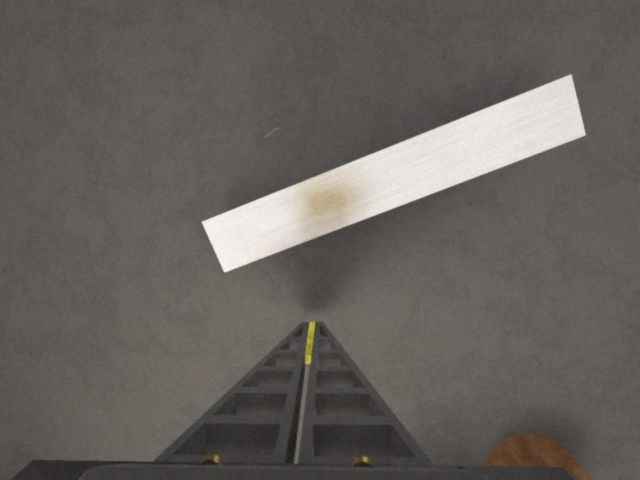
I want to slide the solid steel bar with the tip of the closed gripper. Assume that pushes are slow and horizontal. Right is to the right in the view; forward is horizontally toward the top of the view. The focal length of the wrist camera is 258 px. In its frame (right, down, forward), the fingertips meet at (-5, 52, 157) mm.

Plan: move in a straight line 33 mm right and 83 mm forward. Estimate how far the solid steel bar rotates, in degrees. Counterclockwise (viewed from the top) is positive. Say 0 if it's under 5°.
-12
